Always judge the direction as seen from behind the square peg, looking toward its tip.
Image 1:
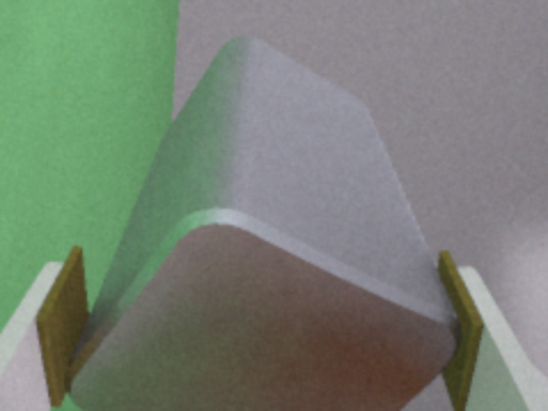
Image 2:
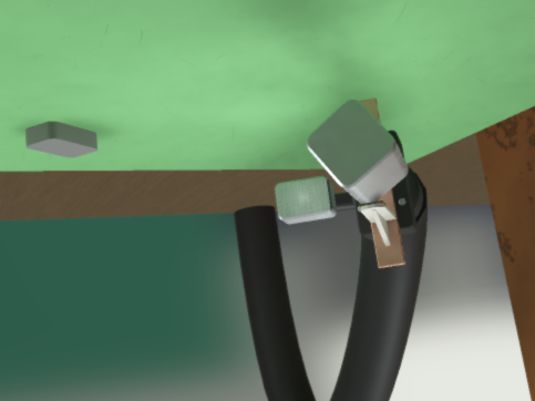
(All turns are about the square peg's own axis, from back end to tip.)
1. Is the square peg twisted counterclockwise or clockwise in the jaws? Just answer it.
clockwise
